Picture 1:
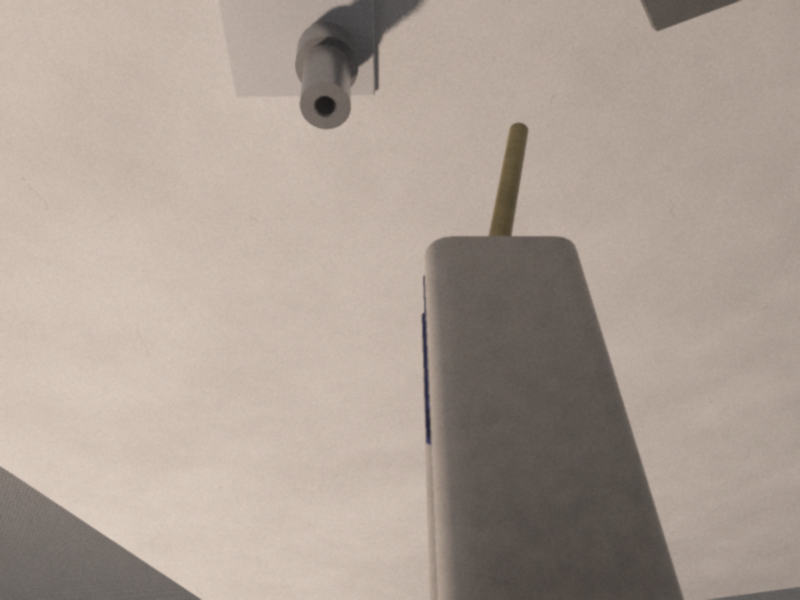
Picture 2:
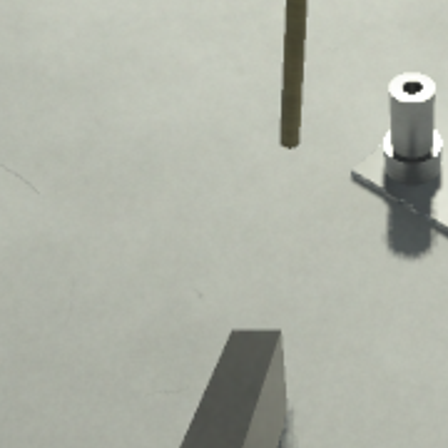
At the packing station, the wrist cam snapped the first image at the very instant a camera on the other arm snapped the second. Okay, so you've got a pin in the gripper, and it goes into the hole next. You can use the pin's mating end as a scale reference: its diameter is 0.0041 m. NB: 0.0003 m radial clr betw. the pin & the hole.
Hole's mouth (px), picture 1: [325, 106]
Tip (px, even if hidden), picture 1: [519, 129]
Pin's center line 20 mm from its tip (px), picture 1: [508, 189]
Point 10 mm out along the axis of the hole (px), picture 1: [324, 130]
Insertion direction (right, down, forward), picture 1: [-0.07, -0.72, 0.69]
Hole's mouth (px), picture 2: [412, 87]
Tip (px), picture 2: [289, 145]
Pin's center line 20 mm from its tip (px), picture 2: [294, 54]
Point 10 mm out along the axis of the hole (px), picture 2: [412, 55]
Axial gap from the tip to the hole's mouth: 12.1 mm
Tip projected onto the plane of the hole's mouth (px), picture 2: [295, 185]
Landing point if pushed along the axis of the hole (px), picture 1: [508, 101]
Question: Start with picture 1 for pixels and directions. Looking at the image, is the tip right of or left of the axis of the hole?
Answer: Right
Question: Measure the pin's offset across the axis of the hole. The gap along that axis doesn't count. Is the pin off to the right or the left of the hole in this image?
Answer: The right
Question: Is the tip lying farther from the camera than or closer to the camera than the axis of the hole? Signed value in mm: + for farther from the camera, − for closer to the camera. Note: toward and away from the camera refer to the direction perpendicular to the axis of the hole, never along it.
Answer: +7.7
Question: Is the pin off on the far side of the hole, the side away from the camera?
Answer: Yes
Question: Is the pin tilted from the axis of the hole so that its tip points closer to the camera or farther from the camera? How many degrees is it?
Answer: 1.3 degrees closer
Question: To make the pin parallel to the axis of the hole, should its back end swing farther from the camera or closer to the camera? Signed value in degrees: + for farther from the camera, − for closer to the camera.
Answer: -1.3
